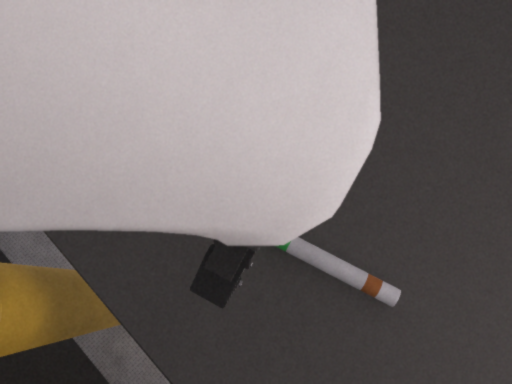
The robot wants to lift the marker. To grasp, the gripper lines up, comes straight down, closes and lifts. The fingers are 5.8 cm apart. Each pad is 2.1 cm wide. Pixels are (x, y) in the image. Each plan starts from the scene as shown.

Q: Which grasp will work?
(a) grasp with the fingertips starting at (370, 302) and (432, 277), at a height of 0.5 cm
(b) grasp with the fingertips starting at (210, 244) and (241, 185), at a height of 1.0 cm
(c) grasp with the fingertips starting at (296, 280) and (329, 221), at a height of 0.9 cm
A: (c)

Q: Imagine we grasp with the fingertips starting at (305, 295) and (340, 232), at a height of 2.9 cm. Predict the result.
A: The fingers miss it, and close on air.

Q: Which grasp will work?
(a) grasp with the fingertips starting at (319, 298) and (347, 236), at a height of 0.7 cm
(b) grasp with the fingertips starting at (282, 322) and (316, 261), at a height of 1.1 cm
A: (a)

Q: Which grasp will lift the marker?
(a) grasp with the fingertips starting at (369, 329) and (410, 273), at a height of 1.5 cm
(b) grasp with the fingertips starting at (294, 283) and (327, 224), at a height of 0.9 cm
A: (b)
